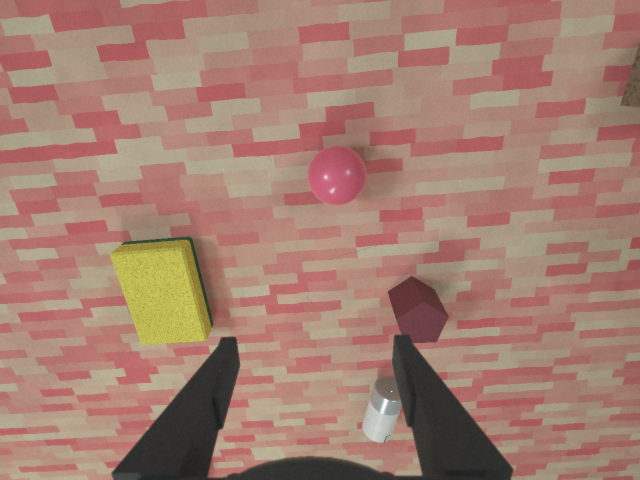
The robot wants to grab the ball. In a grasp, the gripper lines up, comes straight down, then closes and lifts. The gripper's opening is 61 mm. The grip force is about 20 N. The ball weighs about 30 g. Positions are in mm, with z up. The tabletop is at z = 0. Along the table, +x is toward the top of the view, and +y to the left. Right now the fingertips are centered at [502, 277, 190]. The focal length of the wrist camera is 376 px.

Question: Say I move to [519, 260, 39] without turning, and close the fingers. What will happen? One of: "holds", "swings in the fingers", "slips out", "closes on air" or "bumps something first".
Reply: slips out

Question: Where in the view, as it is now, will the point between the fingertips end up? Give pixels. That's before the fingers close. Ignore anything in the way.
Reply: [341, 194]

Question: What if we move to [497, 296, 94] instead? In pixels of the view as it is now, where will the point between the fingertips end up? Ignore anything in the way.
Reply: [287, 253]

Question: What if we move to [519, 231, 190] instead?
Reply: [436, 313]
